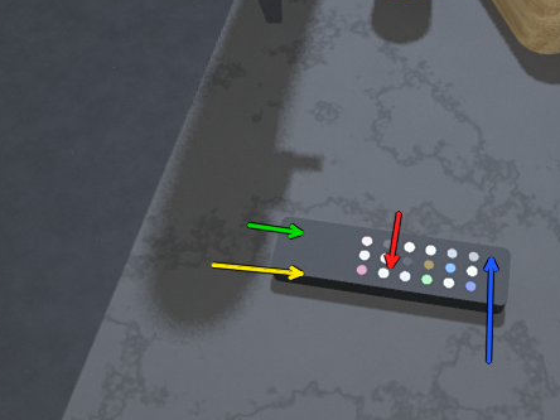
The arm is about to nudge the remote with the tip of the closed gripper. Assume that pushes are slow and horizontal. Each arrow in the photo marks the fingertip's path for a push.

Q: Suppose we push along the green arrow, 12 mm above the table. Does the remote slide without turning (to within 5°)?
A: Yes.
